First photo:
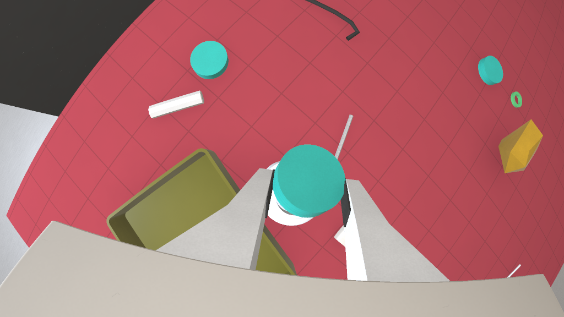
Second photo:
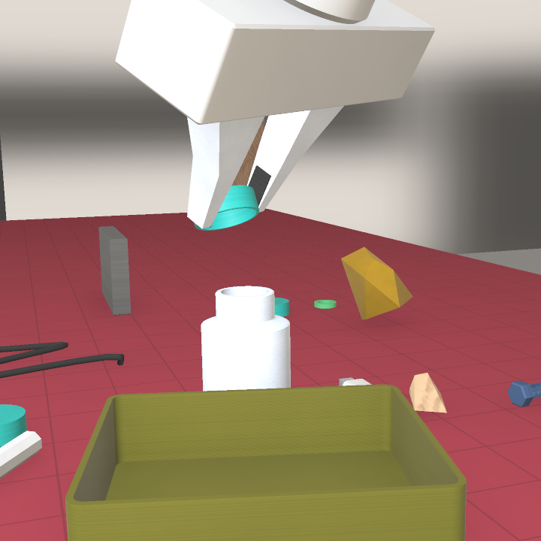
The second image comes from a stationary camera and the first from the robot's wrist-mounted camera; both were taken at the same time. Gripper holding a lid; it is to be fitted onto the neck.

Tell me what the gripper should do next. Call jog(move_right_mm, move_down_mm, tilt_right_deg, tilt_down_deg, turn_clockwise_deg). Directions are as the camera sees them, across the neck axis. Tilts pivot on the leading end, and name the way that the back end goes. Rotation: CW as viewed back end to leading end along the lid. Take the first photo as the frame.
jog(-0.8, 9.9, -10, 22, 0)
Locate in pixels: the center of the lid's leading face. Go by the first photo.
(305, 184)
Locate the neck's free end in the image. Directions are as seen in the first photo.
(295, 196)
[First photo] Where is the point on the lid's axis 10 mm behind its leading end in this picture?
(311, 178)
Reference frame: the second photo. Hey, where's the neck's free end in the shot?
(244, 291)
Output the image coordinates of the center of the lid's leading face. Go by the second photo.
(227, 219)
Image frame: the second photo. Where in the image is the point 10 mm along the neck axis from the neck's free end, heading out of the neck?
(244, 271)
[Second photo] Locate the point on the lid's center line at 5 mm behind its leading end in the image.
(225, 209)
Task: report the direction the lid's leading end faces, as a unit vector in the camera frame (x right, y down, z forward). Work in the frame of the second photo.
[0.25, 0.95, -0.19]
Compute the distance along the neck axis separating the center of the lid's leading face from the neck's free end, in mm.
35.7
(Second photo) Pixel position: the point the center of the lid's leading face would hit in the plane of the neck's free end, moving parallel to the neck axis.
(229, 289)
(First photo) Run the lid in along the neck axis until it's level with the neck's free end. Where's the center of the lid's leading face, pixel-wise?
(296, 180)
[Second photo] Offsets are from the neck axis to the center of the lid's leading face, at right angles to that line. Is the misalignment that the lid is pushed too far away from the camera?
Yes
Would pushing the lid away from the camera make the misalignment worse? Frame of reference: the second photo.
Yes
